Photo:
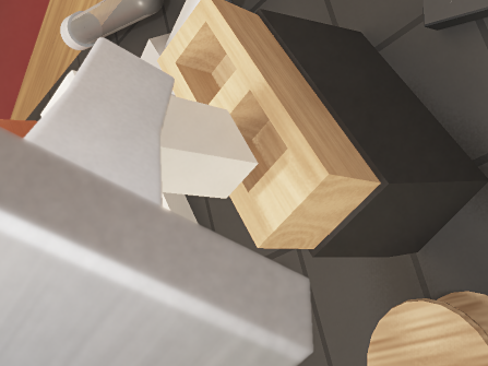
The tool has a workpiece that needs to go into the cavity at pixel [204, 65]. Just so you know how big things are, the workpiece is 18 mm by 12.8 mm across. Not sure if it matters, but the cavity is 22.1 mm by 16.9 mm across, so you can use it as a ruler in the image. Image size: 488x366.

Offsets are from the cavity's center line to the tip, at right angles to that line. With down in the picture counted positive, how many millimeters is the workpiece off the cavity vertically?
21.2 mm
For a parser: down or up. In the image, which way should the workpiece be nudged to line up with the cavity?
up
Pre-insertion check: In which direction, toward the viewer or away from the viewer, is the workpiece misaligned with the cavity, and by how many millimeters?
Toward the viewer, 30.1 mm
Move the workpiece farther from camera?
Yes
